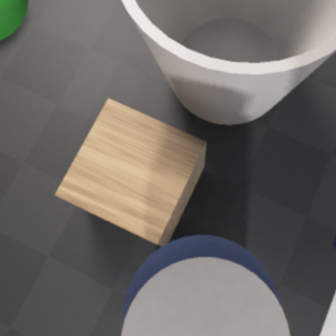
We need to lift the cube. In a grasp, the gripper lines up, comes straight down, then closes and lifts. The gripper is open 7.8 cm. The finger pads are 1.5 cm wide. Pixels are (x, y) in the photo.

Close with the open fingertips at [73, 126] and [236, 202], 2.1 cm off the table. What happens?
It's held firmly, and lifts cleanly.
